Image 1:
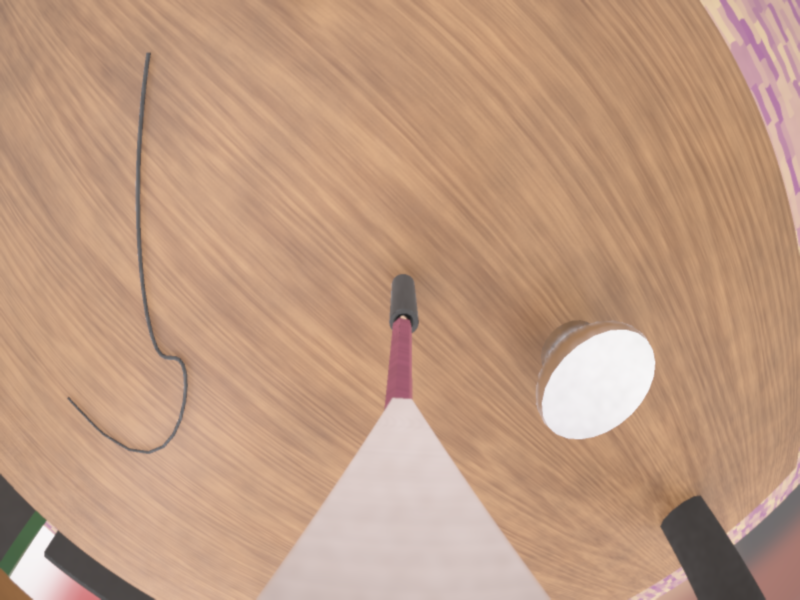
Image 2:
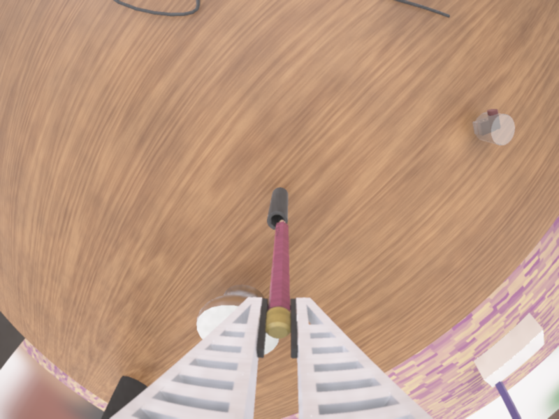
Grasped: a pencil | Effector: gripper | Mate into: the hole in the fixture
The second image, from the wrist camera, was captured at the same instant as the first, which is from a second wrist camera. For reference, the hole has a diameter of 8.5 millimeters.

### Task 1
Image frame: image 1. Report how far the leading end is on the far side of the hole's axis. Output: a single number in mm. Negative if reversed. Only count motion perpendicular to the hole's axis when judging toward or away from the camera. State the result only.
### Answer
-3.1
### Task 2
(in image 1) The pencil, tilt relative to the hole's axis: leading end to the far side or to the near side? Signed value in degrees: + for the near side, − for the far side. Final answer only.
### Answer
-1
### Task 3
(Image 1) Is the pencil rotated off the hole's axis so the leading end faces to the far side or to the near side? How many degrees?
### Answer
Far side, 1°
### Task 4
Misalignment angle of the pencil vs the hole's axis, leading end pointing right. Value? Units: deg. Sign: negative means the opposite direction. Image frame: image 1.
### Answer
1
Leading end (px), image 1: (402, 316)
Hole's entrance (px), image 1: (404, 322)
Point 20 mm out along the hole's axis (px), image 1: (404, 344)
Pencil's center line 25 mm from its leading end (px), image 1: (401, 343)
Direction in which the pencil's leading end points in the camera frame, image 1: [0.01, -0.35, 0.94]
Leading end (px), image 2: (282, 220)
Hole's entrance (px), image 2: (277, 221)
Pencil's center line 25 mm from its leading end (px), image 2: (281, 238)
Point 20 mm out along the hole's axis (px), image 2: (275, 236)
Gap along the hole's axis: 0.2 mm
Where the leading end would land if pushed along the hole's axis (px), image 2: (282, 220)
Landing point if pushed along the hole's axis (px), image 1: (402, 316)
